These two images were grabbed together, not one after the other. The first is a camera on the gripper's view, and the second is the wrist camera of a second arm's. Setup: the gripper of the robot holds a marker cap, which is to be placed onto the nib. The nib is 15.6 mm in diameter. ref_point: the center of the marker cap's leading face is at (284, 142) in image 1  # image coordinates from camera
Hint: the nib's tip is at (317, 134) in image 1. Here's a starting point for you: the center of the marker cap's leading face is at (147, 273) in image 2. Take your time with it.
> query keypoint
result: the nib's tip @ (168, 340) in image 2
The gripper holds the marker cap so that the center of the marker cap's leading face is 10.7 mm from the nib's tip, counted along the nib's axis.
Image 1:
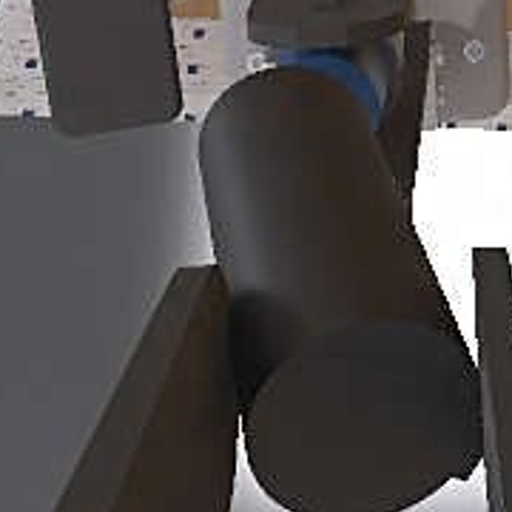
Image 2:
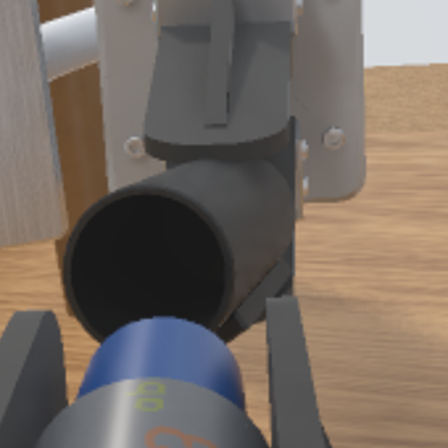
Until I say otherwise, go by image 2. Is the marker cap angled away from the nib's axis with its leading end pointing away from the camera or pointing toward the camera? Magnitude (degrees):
Toward, 10°
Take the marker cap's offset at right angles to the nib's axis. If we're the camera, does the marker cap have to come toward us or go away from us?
away from us
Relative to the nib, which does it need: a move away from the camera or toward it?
away
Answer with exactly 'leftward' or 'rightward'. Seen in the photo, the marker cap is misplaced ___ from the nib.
leftward
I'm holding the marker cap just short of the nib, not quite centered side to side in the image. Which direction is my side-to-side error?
Leftward.
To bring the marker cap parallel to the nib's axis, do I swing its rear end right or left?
Left
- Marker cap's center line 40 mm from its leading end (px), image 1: (350, 363)
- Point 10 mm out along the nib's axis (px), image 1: (311, 161)
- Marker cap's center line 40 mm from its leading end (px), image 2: (221, 221)
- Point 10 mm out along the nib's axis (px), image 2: (173, 298)
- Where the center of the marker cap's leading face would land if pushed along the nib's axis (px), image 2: (140, 316)
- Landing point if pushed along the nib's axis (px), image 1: (293, 115)
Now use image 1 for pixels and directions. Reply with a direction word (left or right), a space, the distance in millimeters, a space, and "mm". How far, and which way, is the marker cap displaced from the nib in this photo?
left 3.3 mm
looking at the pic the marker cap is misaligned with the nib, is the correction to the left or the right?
to the right
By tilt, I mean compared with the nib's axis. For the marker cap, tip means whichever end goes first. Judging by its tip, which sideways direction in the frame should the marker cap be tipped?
Right
